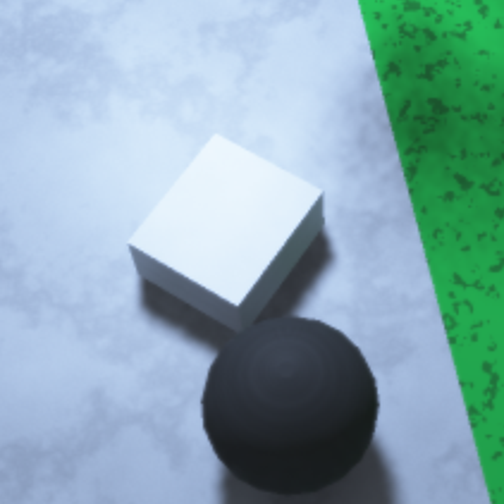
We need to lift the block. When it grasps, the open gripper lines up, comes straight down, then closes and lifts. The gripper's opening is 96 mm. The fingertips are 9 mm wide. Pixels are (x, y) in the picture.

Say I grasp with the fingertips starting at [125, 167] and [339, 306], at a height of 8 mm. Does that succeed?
Yes
